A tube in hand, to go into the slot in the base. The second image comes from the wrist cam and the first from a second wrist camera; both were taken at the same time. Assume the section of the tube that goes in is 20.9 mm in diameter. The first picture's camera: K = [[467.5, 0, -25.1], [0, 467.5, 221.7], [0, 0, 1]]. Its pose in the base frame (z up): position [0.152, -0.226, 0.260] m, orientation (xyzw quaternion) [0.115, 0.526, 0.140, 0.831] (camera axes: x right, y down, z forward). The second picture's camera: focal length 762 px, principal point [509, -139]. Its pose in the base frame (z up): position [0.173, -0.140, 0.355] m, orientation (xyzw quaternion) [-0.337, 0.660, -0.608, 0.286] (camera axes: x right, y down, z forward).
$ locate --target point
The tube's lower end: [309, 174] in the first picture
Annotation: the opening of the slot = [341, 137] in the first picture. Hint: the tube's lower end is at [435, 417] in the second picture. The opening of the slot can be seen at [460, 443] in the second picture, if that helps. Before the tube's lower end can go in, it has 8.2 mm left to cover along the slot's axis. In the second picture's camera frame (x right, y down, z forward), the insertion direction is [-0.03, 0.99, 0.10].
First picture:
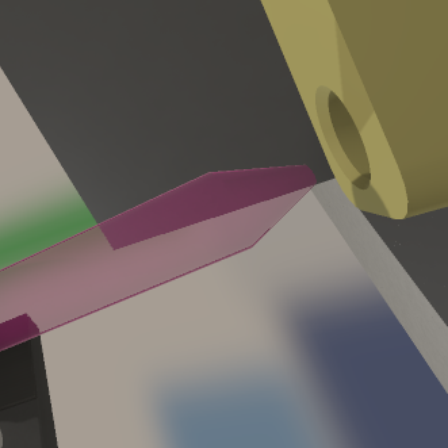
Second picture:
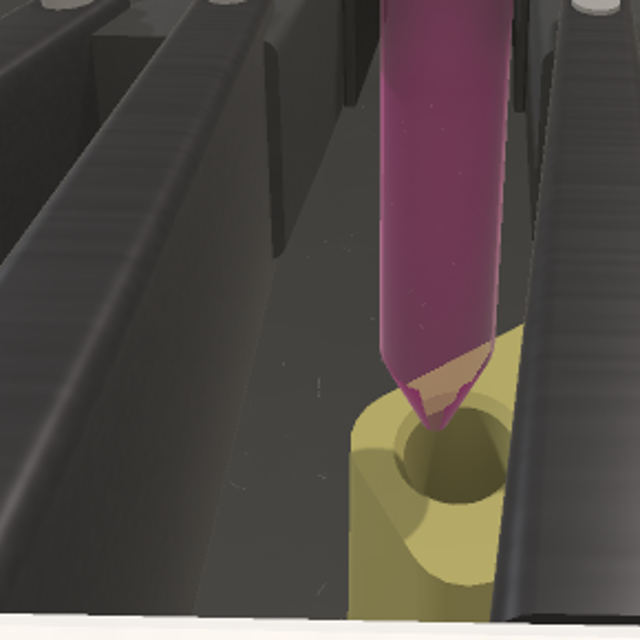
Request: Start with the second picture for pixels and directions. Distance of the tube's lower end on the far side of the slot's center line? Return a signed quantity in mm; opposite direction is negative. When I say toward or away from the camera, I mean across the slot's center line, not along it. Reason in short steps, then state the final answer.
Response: The second picture: tip at [435, 417], slot at [460, 443]
The first picture: tip at [309, 174], slot at [341, 137]
Let g be the gap along the axis, d the offset away from the second picture's camera, and s the offset to the right in the second picture
s ≈ -4.8 mm
In the second picture it looks 3.9 mm out along the axis: 0.73 g + 0.68 d + 0.01 s = 3.9
In the first picture it looks 8.1 mm out along the axis: 0.97 g + 0.19 d - 0.14 s = 8.1
Solving: g = 8.3 mm, d = -3.1 mm
Answer: -3.1

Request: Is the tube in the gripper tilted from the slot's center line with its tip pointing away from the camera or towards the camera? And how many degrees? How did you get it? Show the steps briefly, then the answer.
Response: If it were straight, the tube would be seen about 48° from end-on
It's seen about 38° from end-on
Its tail end leans 48 - 38 = 10° towards the camera, so its tip points away from the camera
Answer: away, 10 degrees

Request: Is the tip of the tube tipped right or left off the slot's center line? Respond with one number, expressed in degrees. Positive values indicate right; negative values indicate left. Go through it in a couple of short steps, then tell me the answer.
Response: Tip at [435, 417]
50 mm back along its center line: [442, 192]
If it were straight, that would be at [442, 164]
The difference has a component of 1.6 px right
At about 5.68 px/mm, that's 1.6 / 5.68 = 0.3 mm
Its tail end leans asin(0.3 / 50) = 0° that way
Answer: 0

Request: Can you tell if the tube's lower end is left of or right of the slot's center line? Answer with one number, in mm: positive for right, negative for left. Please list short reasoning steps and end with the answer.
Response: Tip at [435, 417], slot at [460, 443]
Gap along the axis ≈ 8.2 mm
Pushed straight in, it lands at [434, 457]
Its miss has a component of 25.3 px left
Scale that way ≈ 5.23 px/mm
Offset = 25.3 / 5.23 = 4.8 mm
Answer: -4.8

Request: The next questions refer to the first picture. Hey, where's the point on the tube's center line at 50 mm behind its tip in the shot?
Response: [110, 261]

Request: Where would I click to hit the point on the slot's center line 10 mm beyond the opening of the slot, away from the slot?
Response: [291, 155]

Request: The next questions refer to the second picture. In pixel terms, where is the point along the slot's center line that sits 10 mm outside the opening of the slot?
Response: [461, 395]

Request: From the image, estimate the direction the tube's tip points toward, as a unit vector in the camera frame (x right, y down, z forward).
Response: [-0.05, 0.96, 0.27]

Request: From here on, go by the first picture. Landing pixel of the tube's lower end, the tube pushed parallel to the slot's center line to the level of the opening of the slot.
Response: [350, 160]
